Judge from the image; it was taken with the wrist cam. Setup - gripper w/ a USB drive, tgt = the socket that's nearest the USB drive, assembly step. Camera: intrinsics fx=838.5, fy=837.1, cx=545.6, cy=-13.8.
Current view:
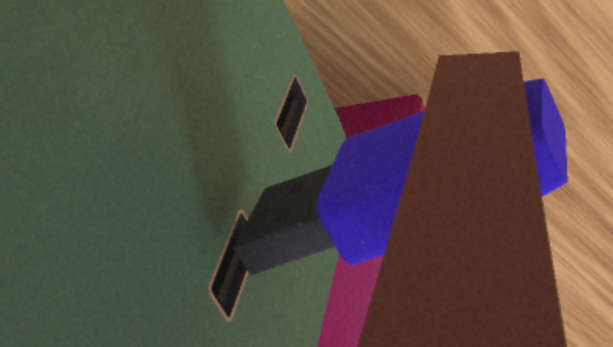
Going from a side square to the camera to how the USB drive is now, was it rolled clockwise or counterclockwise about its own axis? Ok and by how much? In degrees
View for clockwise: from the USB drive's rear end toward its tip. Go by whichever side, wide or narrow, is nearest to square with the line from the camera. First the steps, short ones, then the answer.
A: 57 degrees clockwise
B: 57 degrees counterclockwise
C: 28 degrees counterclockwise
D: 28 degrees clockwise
Across its tip, its midline runs from (248, 215) to (265, 244)
Square to the camera, that would run from (252, 212) to (262, 248)
So it's rolled about 28° counterclockwise
So: C
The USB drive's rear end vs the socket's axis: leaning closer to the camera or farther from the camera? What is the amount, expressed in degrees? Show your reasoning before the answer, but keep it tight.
If it were straight, the USB drive would be seen about 64° from end-on
It's seen about 60° from end-on
Its rear end leans 64 - 60 = 4° closer to the camera, so its tip points farther from the camera
So: closer, 4 degrees
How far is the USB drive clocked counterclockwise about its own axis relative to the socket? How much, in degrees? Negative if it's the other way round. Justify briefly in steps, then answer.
Across its tip, its midline runs from (248, 215) to (265, 244)
Matched to the socket, that would run from (247, 217) to (266, 242)
So it's rolled about 8° clockwise
So: -8
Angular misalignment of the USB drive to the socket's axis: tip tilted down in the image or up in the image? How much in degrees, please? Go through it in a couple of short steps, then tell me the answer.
Tip at (257, 230)
30 mm back along its center line: (483, 152)
If it were straight, that would be at (493, 175)
The difference has a component of 23.8 px up in the image
At about 8.59 px/mm, that's 23.8 / 8.59 = 2.8 mm
Its rear end leans asin(2.8 / 30) = 5° that way, so its tip points down in the image
So: down, 5 degrees
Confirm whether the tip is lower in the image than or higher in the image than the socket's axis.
higher
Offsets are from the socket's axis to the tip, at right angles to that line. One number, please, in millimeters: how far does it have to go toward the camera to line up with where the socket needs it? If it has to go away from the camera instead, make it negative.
+1.3 mm
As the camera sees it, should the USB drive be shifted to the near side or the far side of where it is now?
the near side
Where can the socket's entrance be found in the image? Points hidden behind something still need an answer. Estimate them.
(235, 263)
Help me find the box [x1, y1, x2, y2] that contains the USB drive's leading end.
[230, 187, 280, 277]
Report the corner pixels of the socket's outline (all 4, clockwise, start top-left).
(240, 211), (257, 239), (228, 319), (209, 289)
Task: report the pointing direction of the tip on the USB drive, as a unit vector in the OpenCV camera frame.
[-0.93, 0.34, 0.13]
